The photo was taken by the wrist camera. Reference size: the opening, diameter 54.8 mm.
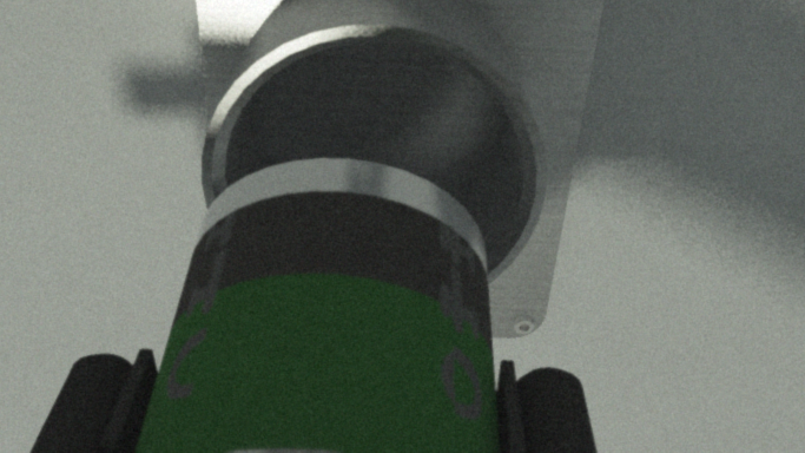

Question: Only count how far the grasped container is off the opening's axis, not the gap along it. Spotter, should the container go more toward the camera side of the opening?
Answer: Yes
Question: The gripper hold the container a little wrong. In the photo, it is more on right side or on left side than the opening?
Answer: Left side
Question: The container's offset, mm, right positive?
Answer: -4.5 mm
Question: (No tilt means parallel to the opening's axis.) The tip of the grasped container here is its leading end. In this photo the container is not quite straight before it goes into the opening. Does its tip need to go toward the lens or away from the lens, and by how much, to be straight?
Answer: Away from the lens, 15°
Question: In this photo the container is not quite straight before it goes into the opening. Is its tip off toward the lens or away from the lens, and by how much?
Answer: Toward the lens, 15°
